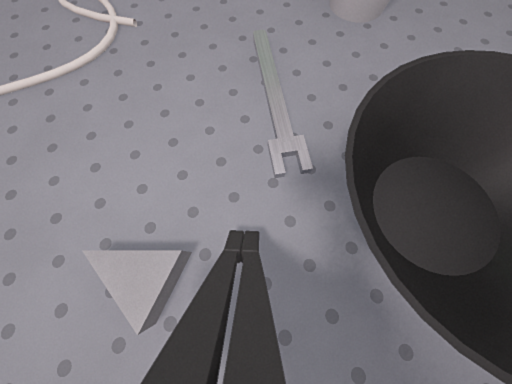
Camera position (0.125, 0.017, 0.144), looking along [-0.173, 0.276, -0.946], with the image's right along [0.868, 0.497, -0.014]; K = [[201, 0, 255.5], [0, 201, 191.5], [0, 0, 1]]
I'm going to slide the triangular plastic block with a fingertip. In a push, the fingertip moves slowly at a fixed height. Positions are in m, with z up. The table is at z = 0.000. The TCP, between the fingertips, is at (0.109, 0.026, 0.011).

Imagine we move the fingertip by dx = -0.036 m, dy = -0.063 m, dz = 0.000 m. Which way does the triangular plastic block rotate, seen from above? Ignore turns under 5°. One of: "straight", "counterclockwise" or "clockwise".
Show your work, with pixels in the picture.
The push goes from (244, 236) to (139, 298).
In the picture, it goes mostly left.
The center of mass is at (143, 275).
The push's line passes below the center of mass.
Pushing left, below the center of mass, turns it clockwise.
Answer: clockwise

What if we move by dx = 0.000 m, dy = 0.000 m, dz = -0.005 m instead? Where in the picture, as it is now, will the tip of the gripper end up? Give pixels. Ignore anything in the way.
(244, 237)

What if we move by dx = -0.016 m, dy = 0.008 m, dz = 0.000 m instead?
(229, 213)
